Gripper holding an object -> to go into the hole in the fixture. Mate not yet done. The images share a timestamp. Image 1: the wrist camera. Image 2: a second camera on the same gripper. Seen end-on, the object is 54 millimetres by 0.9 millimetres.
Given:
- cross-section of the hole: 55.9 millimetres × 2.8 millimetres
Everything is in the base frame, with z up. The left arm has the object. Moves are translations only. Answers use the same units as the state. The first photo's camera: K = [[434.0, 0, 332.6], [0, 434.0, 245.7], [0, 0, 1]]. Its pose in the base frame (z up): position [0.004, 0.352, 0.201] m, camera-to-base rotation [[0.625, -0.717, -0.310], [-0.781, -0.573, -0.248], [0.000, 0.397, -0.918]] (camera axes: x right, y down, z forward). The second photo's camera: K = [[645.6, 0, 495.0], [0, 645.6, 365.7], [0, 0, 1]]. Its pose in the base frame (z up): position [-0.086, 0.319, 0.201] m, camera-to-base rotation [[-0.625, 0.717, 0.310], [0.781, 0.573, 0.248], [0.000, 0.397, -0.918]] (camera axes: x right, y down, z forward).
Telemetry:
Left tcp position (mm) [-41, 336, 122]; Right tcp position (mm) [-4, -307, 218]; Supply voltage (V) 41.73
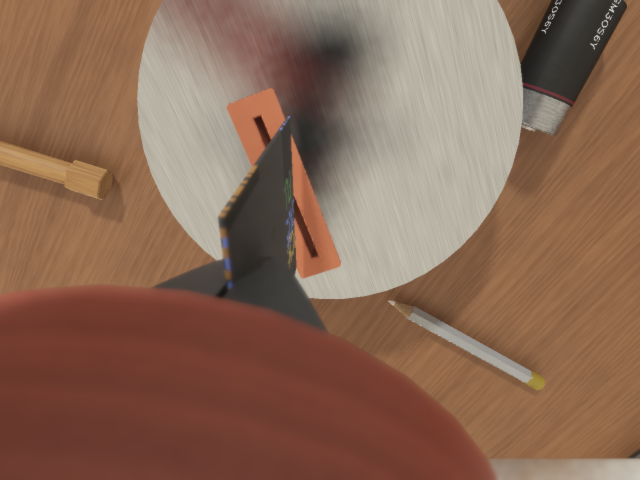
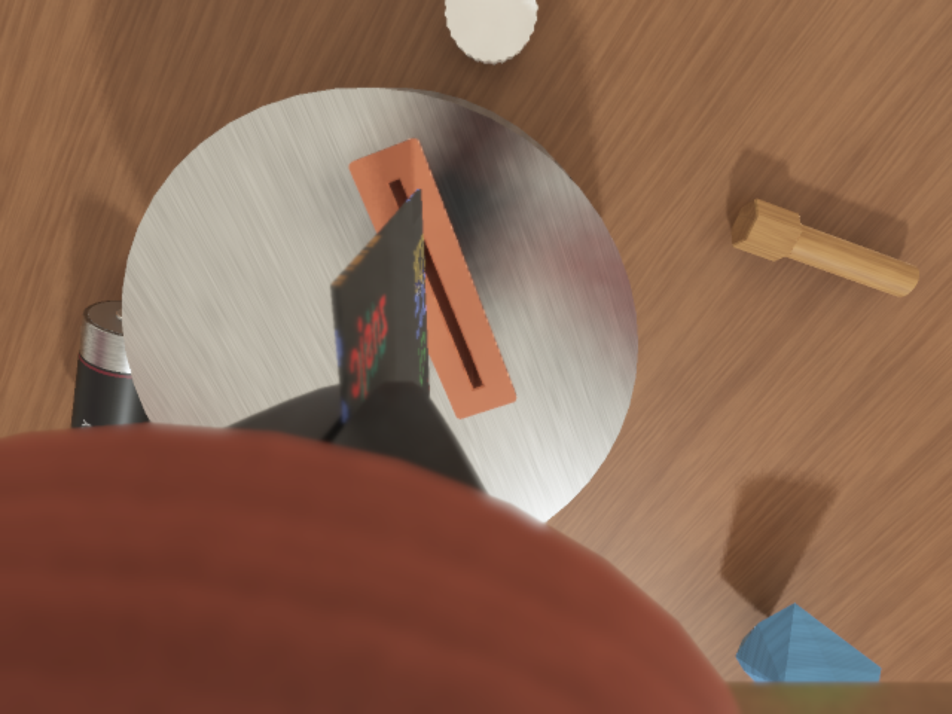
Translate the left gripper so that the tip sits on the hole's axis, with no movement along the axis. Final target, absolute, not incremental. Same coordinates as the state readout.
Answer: [-43, 337, 122]

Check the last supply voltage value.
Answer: 41.73 V

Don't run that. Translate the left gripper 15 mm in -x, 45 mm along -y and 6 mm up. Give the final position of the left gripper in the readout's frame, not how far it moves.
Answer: [-56, 291, 128]
